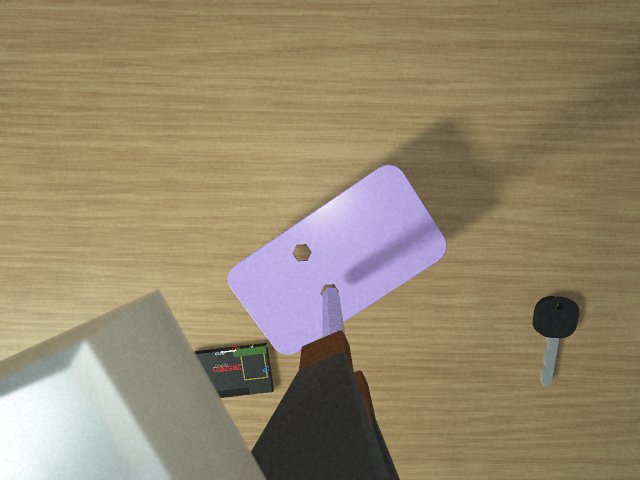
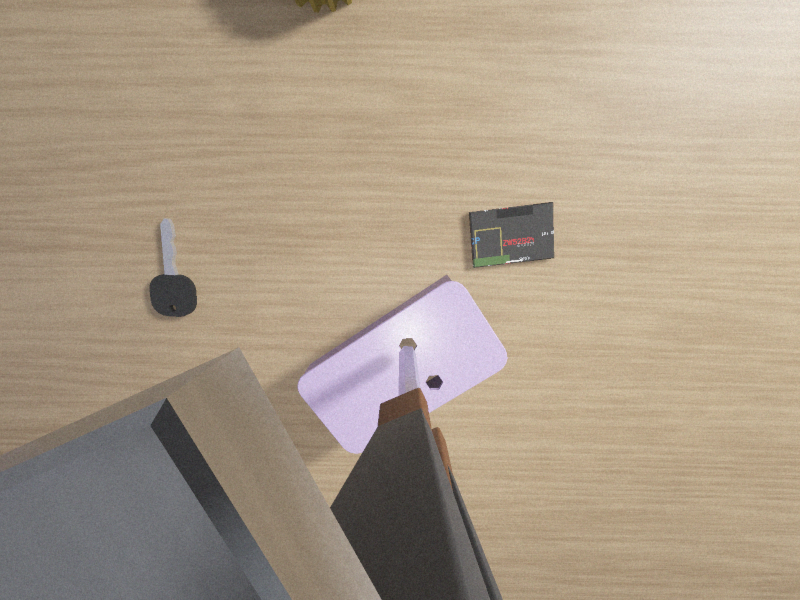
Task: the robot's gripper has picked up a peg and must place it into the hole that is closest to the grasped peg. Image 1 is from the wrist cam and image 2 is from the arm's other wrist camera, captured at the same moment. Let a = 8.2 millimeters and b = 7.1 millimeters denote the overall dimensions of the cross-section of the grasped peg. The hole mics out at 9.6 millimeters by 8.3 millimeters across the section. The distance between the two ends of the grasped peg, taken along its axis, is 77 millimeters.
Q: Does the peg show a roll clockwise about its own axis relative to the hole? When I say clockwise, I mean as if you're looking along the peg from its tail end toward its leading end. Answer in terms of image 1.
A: Yes

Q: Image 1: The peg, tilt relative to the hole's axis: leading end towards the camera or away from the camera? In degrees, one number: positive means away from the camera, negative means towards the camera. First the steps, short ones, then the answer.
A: Leading end at (330, 294)
30 mm back along its center line: (332, 320)
If it were straight, that would be at (333, 317)
The difference has a component of 3.3 px away from the camera
At about 2.46 px/mm, that's 3.3 / 2.46 = 1.3 mm
Its tail end leans asin(1.3 / 30) = 2° that way, so its leading end points towards the camera
=> -2
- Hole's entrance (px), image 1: (329, 292)
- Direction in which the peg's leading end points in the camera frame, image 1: [0.00, -0.18, 0.98]
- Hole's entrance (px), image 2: (407, 345)
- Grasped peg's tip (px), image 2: (407, 353)
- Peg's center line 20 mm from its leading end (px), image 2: (408, 369)
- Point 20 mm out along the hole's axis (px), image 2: (408, 362)
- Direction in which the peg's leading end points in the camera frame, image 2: [0.00, -0.18, 0.98]
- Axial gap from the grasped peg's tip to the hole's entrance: 7.3 mm
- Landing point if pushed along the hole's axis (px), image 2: (407, 347)
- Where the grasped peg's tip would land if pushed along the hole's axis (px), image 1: (330, 290)

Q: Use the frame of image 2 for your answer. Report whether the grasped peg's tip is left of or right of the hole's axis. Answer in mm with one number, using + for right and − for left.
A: -0.4
